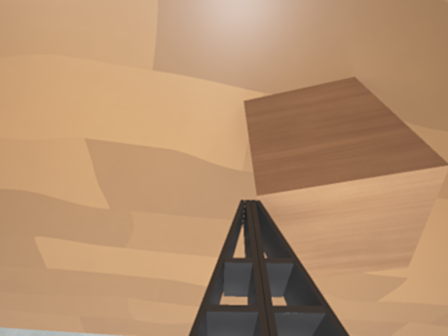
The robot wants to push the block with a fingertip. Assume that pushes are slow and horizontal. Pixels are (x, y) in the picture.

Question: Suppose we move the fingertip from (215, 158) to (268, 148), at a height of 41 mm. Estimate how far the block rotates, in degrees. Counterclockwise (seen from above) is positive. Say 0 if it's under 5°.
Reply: -20
